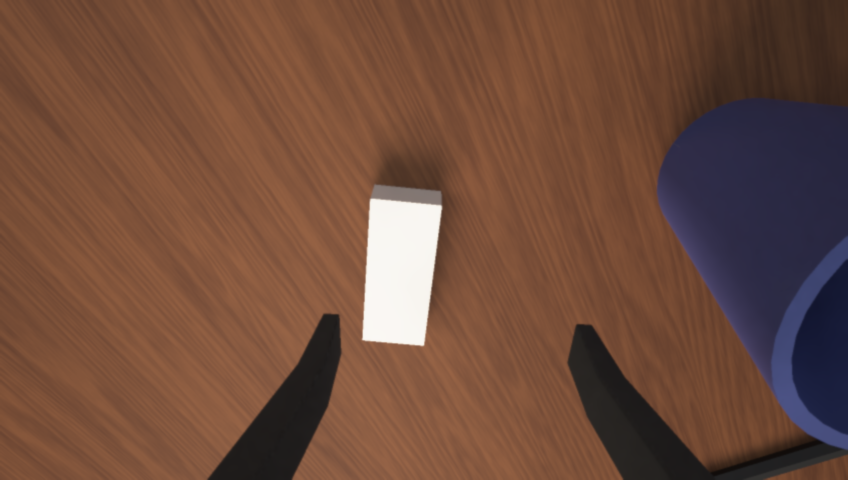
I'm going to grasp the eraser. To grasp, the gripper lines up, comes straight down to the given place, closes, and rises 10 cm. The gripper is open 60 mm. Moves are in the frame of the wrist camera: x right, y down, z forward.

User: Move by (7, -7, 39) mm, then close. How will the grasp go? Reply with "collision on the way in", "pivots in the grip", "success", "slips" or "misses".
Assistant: collision on the way in
